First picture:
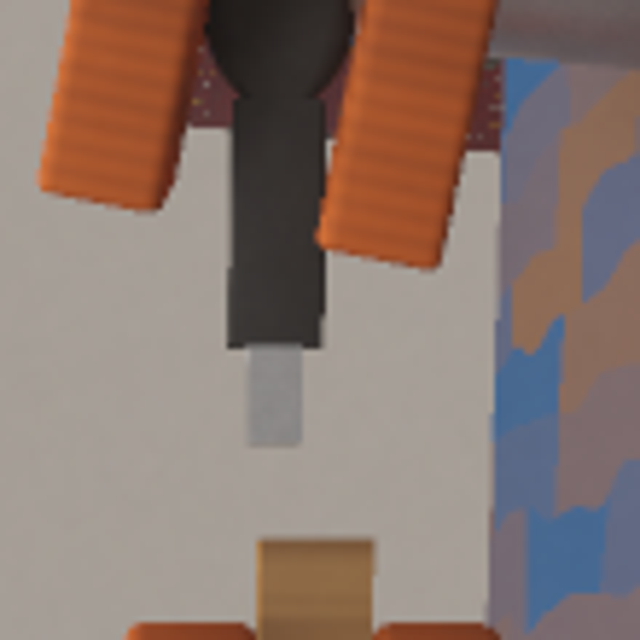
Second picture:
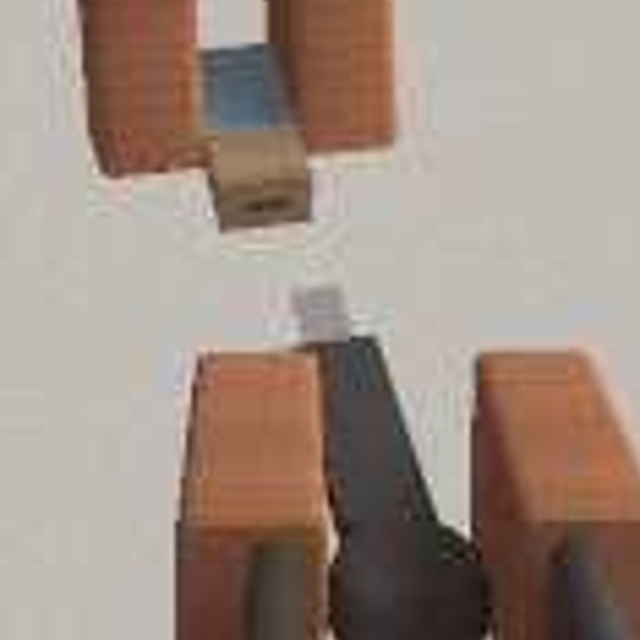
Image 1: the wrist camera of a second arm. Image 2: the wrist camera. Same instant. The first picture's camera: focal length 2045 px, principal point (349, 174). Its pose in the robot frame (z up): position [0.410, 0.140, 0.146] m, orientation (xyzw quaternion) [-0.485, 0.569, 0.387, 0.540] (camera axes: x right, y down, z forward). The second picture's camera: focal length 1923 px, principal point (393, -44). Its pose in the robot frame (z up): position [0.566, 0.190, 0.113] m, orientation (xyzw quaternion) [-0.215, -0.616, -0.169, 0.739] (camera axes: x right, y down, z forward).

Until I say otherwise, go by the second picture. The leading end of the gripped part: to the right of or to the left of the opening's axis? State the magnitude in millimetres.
right, 2.1 mm
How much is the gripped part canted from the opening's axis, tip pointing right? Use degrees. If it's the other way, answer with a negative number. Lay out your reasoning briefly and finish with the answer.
Tip at (315, 292)
30 mm back along its center line: (388, 530)
If it were straight, that would be at (388, 530)
The difference has a component of 0.0 px right
At about 12.28 px/mm, that's 0.0 / 12.28 = 0.0 mm
Its rear end leans asin(0.0 / 30) = 0° that way
Answer: 0
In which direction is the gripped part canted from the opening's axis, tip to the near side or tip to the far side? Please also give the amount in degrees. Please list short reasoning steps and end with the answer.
If it were straight, the gripped part would be seen about 43° from end-on
It's seen about 43° from end-on
Its rear end leans 43 - 43 = 0°
Answer: 0°
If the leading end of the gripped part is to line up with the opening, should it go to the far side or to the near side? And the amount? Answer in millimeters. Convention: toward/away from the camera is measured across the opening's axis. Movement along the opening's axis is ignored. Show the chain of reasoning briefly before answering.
The second picture: tip at (315, 292), opening at (266, 205)
The first picture: tip at (274, 443), opening at (314, 539)
Let g be the gap along the axis, d the offset away from the second picture's camera, and s the offset to the right in the second picture
s ≈ 2.1 mm
In the second picture it looks 9.2 mm out along the axis: 0.64 g + 0.77 d - 0.01 s = 9.2
In the first picture it looks 7.9 mm out along the axis: 1.0 g - 0.06 d + 0.02 s = 7.9
Solving: g = 8.2 mm, d = 5.2 mm
Answer: near side, 5.2 mm
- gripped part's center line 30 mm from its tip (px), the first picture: (278, 101)
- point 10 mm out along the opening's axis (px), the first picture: (315, 416)
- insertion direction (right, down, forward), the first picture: [0.00, 0.97, -0.23]
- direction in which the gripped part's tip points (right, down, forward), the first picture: [0.00, 0.97, -0.23]
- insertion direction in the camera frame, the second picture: [-0.23, -0.51, 0.83]
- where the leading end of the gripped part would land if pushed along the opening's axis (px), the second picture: (298, 237)
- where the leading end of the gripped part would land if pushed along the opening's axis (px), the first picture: (272, 542)
